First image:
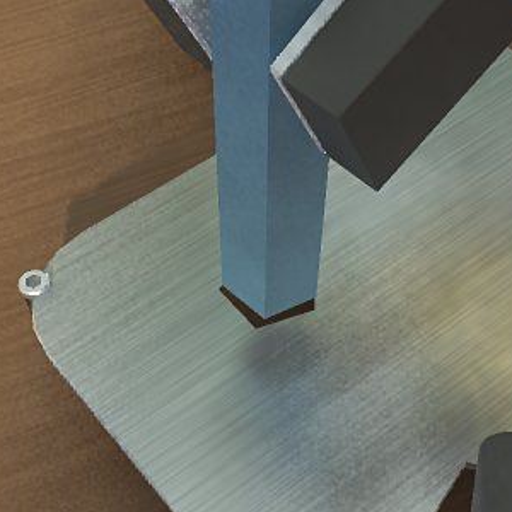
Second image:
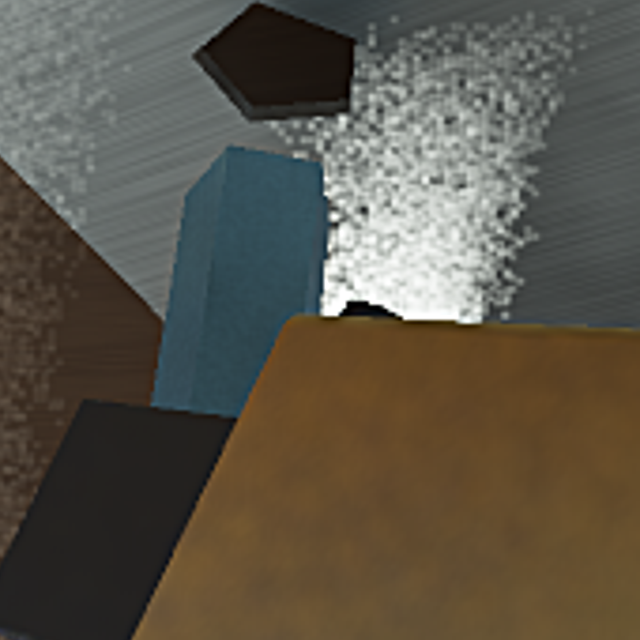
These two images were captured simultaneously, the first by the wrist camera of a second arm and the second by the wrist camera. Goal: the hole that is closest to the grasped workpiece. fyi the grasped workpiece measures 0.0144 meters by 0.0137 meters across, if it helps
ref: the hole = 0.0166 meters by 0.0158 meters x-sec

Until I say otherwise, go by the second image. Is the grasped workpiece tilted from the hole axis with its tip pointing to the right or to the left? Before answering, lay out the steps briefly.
Tip at [263, 191]
20 mm back along its center line: [240, 359]
If it were straight, that would be at [222, 355]
The difference has a component of 18.2 px to the right
At about 11.05 px/mm, that's 18.2 / 11.05 = 1.6 mm
Its tail end leans asin(1.6 / 20) = 5° that way, so its tip points to the left
Final answer: left
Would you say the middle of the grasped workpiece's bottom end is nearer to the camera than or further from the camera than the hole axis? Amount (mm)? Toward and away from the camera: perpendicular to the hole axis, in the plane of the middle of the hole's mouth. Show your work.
The second image: tip at [263, 191], hole at [279, 67]
The first image: tip at [271, 280], hole at [271, 286]
Let g be the gap along the axis, d the offset away from the second image's camera, and s the offset to the right in the second image
s ≈ 1.3 mm
In the second image it looks 11.8 mm out along the axis: 0.72 g + 0.69 d = 11.8
In the first image it looks 1.0 mm out along the axis: 0.6 g - 0.79 d - 0.15 s = 1.0
Solving: g = 10.3 mm, d = 6.3 mm
Final answer: further, 6.3 mm
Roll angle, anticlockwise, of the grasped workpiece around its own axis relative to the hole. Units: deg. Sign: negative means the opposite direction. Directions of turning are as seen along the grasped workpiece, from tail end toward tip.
9
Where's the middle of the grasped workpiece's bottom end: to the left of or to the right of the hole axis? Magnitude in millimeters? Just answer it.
right, 1.3 mm
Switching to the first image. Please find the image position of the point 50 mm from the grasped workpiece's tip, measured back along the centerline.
[278, 11]
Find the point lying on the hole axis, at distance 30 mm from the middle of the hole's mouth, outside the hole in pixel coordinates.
[257, 158]
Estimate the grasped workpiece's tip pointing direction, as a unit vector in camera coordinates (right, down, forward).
[-0.09, 0.50, 0.86]
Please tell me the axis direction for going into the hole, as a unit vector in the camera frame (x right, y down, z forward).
[-0.01, 0.51, 0.86]
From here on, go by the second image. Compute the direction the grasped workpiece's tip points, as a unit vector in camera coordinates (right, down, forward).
[0.18, -0.82, 0.55]
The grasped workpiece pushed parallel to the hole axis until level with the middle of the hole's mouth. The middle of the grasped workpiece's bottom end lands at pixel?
[281, 114]
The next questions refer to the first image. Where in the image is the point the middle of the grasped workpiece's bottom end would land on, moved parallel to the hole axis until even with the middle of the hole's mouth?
[275, 318]
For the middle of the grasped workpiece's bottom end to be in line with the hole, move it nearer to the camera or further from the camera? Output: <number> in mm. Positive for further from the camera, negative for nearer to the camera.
6.5
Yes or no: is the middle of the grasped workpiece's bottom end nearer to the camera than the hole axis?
yes
